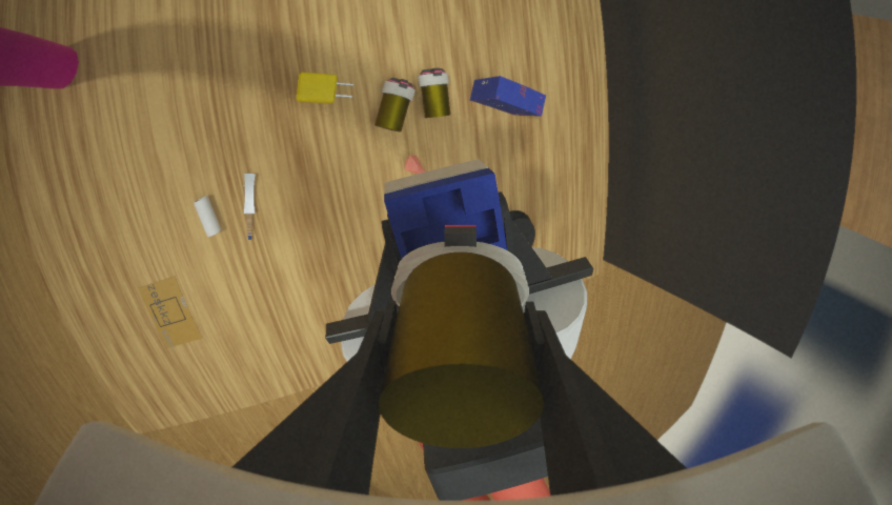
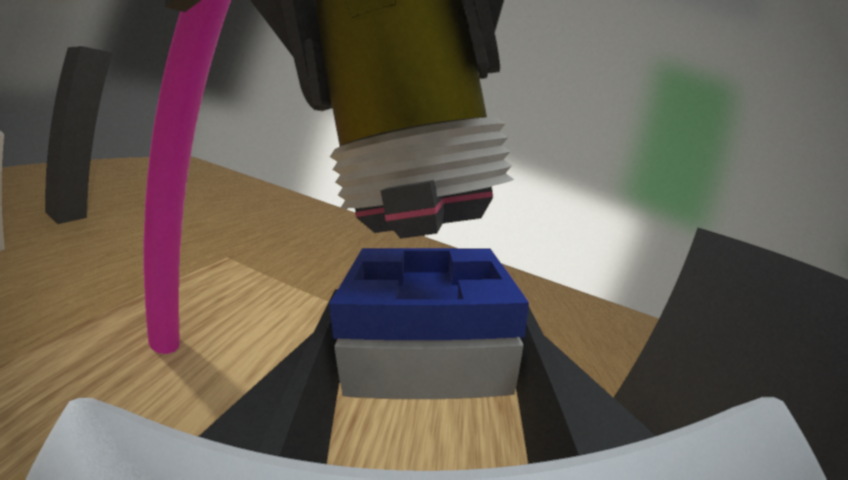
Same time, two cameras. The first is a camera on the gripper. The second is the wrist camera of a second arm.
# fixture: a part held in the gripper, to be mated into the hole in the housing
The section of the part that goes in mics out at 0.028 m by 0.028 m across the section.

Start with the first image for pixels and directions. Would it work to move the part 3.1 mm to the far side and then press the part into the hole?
No. That move goes the wrong way. Tilt the part's back end 10° right, pivoting on its tip. Roll it 11° counterclockwise, as seen from its back end. Shift the part 3.1 mm to the near side. Then push it straight in.
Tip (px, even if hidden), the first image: (460, 261)
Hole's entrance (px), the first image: (451, 237)
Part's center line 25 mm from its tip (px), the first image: (460, 311)
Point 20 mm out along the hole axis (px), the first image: (462, 265)
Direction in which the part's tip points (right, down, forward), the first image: [0.03, -0.48, 0.88]
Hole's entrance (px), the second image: (427, 270)
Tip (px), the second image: (429, 222)
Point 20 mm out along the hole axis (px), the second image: (428, 181)
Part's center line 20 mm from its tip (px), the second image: (411, 127)
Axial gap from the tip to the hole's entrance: 11.7 mm
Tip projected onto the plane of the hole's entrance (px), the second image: (428, 274)
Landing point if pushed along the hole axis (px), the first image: (453, 245)
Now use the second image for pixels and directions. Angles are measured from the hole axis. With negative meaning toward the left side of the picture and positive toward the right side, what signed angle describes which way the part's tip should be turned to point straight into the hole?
-10°
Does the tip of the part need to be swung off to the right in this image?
No.
